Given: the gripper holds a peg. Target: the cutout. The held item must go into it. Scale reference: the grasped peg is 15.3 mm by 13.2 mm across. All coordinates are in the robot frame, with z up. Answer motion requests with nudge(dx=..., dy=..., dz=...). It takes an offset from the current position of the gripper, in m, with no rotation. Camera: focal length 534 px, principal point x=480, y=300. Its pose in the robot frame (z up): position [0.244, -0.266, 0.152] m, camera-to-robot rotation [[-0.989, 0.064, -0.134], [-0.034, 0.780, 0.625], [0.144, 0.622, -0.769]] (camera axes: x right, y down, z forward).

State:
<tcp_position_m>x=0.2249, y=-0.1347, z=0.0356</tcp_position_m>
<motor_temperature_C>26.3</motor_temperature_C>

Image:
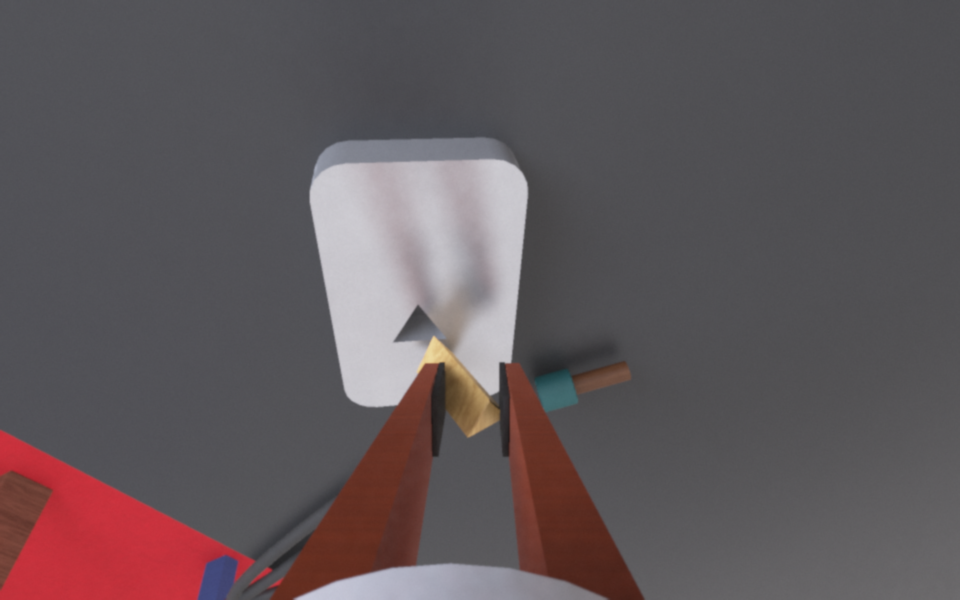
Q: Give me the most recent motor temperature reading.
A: 26.3 C
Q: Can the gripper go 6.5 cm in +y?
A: nudge(dx=0.0000, dy=0.0650, dz=0.0000)
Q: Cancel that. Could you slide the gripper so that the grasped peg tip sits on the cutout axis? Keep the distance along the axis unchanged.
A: nudge(dx=0.0047, dy=-0.0090, dz=0.0000)
